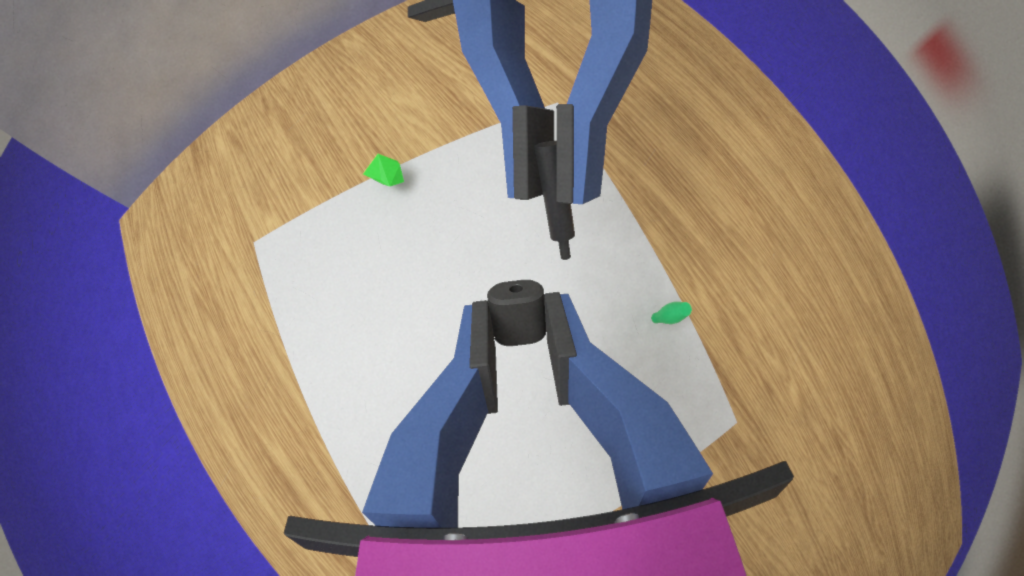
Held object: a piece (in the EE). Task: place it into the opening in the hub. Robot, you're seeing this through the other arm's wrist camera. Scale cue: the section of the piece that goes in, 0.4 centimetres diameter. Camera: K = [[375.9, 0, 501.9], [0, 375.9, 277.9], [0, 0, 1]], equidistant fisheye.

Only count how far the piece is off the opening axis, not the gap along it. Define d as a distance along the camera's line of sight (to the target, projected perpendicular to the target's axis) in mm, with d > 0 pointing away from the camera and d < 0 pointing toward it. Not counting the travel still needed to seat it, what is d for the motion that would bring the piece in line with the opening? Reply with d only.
-15.4
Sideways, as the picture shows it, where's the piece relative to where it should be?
Too far right
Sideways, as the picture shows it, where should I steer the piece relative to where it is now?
Further left
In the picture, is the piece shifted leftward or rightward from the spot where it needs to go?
It's shifted rightward.
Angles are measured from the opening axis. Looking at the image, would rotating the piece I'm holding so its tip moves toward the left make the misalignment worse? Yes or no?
No
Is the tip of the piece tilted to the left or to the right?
The tip is tilted to the right.
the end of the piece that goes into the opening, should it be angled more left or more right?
left
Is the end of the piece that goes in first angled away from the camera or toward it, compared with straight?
toward
